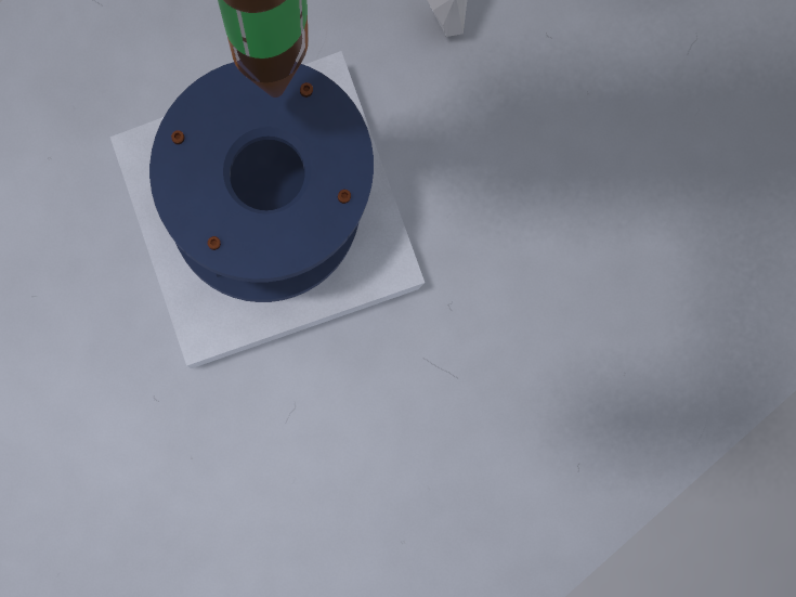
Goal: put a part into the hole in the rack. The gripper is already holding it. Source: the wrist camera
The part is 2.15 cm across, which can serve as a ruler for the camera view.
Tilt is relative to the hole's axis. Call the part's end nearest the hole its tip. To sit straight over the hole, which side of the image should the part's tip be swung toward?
Left
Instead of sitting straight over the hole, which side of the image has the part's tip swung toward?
Right
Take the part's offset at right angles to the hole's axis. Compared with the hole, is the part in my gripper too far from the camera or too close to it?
It's too far from the camera.
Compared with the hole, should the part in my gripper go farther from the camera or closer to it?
It should go closer to the camera.
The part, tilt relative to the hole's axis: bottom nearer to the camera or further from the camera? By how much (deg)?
Further, 2°
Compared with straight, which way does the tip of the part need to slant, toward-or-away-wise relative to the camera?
Toward the camera
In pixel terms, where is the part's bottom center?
(276, 89)
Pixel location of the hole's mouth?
(266, 170)
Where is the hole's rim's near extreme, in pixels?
(268, 207)
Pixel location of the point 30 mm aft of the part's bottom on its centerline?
(264, 12)
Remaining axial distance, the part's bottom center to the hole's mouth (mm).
8.6 mm
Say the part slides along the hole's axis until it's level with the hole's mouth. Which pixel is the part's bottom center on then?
(276, 106)
